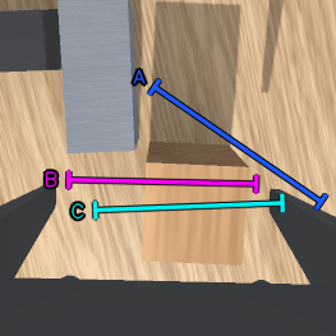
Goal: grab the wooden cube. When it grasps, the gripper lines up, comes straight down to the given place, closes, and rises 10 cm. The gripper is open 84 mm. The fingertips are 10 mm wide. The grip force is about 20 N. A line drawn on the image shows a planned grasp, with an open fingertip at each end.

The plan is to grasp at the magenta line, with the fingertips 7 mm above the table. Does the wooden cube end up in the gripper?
Yes
